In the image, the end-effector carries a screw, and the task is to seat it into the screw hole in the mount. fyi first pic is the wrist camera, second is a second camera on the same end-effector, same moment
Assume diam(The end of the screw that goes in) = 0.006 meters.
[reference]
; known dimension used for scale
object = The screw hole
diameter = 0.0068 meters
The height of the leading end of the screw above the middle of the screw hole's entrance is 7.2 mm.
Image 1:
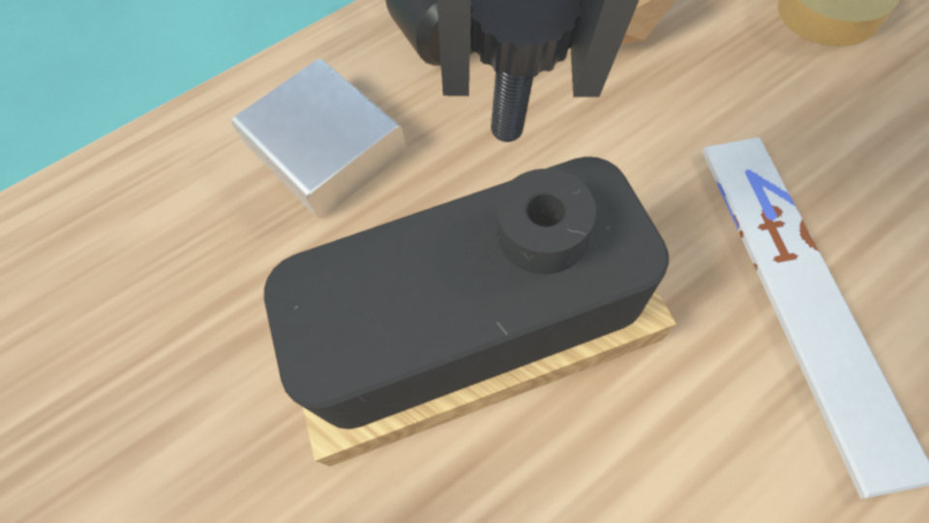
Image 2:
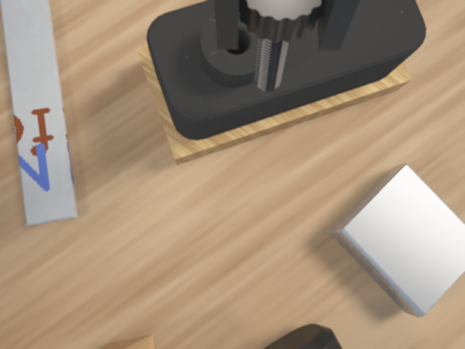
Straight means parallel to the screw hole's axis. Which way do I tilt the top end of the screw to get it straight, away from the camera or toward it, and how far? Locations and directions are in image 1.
Away from the camera, 9 degrees
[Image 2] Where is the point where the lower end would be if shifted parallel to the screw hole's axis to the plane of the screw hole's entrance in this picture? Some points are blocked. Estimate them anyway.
x=263, y=90
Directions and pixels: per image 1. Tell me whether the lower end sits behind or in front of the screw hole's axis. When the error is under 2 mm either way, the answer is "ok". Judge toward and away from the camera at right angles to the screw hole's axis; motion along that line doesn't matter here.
Behind
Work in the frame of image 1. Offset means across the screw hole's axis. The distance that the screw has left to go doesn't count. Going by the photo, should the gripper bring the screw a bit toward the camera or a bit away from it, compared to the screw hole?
A bit toward the camera, 11.9 mm.
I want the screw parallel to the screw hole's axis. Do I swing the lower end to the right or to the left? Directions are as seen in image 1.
Right
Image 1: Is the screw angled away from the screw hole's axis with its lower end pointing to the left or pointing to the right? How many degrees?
Left, 5 degrees
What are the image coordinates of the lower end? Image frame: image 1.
x=506, y=128
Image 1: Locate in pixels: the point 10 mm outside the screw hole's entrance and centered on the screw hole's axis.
x=550, y=176
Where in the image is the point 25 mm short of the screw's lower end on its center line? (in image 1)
x=520, y=32
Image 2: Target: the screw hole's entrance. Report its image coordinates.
x=236, y=40
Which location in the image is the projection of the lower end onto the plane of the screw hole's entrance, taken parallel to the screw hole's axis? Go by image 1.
x=506, y=153
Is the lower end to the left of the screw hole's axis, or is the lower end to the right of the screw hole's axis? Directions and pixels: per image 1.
Left
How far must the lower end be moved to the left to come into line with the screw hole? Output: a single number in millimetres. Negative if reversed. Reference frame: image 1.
-7.7
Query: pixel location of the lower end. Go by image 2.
x=267, y=80
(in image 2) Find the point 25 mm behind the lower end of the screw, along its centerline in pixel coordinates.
x=278, y=7
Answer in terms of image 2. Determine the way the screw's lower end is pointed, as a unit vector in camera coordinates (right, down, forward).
[0.00, 0.29, 0.96]
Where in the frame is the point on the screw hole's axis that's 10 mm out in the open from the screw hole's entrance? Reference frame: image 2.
x=239, y=21
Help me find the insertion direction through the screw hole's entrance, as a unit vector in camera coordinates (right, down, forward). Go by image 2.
[-0.07, 0.13, 0.99]
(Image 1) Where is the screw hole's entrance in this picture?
x=546, y=208
